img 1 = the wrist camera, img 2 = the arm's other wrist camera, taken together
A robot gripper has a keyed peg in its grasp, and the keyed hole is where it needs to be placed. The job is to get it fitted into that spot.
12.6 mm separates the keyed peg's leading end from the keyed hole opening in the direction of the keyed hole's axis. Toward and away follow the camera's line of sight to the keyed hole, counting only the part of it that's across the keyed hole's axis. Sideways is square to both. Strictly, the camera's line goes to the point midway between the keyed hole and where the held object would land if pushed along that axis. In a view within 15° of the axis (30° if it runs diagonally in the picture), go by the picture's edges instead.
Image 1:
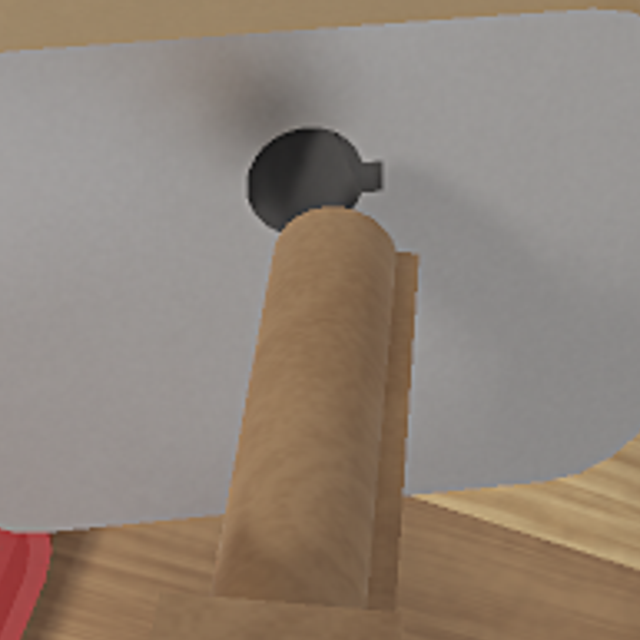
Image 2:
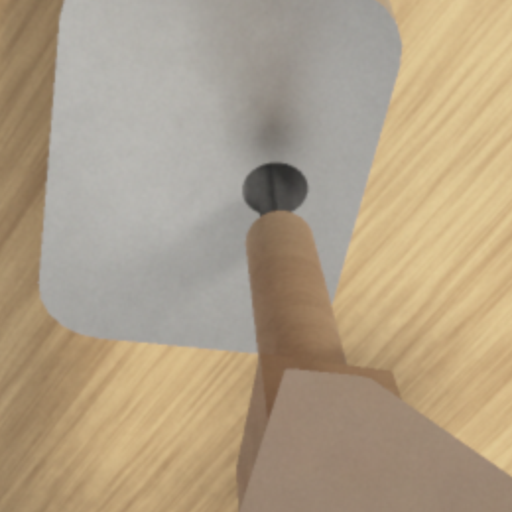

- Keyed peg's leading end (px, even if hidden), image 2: (279, 241)
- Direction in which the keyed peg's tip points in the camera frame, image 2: [-0.08, -0.36, 0.93]
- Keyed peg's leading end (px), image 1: (335, 258)

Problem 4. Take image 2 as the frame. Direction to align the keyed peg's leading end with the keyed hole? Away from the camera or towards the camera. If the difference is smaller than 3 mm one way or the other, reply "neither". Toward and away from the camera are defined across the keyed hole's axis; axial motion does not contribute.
neither
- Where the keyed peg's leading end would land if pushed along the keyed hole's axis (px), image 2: (274, 189)
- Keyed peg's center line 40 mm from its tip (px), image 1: (289, 601)
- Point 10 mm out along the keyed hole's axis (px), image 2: (278, 230)
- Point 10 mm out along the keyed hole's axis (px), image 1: (329, 240)
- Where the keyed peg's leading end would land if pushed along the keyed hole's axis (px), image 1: (305, 183)
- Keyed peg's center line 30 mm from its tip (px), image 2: (297, 339)

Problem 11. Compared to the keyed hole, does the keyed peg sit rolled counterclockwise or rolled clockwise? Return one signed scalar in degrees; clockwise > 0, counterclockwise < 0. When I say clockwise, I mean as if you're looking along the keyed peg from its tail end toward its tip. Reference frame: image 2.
1.1

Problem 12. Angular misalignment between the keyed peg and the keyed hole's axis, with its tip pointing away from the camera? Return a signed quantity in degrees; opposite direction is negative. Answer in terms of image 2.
15.4

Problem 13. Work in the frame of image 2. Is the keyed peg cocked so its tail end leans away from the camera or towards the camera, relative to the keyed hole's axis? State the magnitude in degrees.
Towards, 15.4°
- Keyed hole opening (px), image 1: (305, 182)
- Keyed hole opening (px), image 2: (275, 189)

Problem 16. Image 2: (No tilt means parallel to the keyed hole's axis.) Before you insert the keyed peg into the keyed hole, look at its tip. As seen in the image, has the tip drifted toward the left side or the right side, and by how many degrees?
The left side, 2.2 degrees

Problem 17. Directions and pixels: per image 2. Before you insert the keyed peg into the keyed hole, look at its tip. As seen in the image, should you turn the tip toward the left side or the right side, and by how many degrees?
The right side, 2.2 degrees

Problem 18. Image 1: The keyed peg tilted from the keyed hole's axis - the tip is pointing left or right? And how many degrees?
Right, 15.1°
